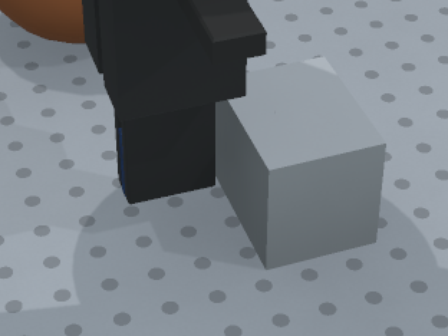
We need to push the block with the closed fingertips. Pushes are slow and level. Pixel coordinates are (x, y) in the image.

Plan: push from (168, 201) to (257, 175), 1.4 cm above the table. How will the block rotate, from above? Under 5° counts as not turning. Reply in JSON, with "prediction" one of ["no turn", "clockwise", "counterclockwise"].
{"prediction": "no turn"}
